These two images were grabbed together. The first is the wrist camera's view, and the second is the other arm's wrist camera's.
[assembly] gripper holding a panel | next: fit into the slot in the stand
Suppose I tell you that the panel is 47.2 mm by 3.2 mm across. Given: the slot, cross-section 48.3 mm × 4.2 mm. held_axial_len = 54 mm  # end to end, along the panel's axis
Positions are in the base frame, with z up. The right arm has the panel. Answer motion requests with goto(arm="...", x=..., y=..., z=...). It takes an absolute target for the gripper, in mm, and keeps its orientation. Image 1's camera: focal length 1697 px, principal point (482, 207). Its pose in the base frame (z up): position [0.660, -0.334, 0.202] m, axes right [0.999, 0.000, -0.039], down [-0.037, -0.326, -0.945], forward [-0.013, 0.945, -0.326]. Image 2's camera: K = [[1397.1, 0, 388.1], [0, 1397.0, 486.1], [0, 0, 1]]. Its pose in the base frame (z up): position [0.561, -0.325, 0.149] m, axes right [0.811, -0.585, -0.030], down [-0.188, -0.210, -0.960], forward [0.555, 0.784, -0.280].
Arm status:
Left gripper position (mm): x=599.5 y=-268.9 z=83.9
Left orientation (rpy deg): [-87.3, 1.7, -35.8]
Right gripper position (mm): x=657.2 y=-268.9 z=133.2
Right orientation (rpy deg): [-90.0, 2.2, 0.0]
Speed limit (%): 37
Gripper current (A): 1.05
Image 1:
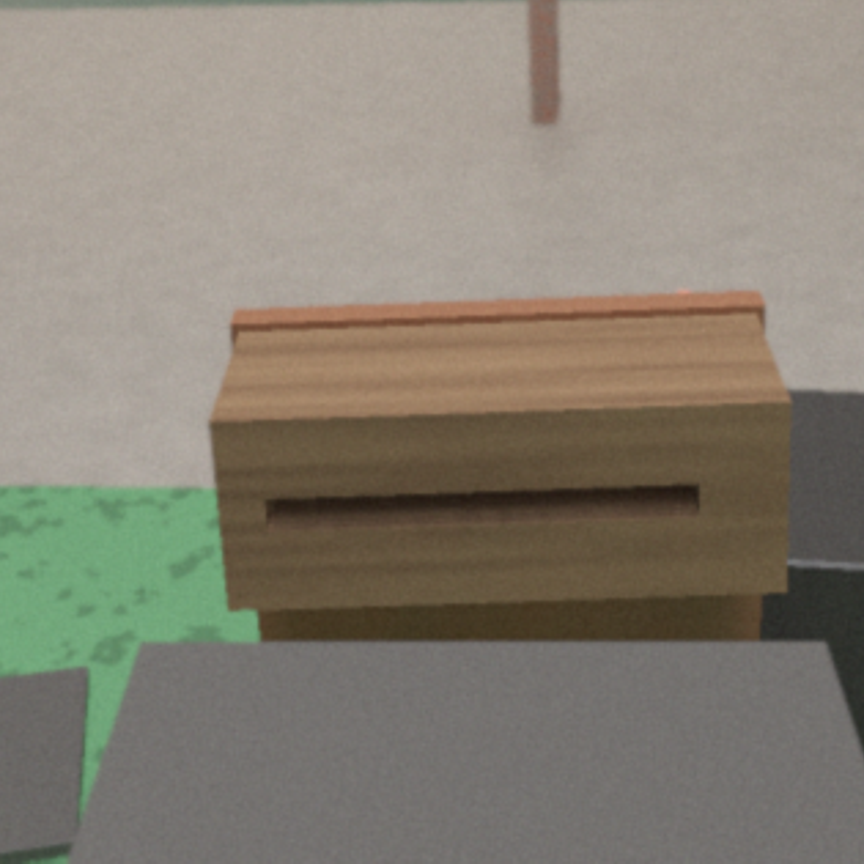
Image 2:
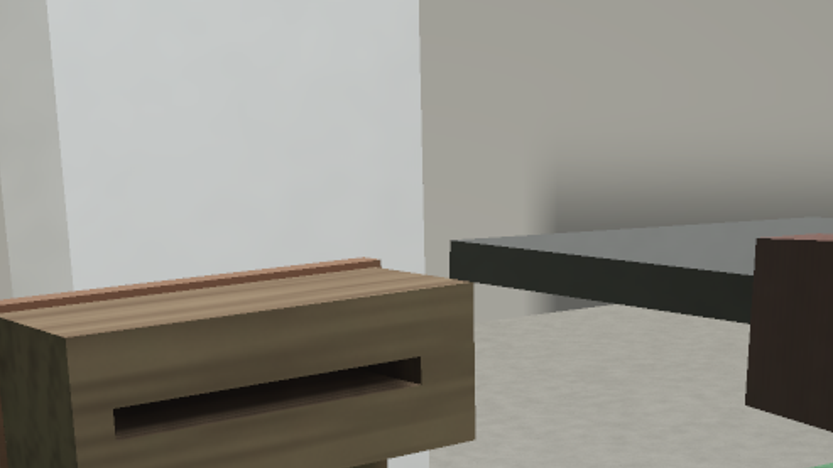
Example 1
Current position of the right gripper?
x=657.2 y=-268.9 z=133.2
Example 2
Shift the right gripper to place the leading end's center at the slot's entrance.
goto(arm="right", x=656.2, y=-202.3, z=108.1)
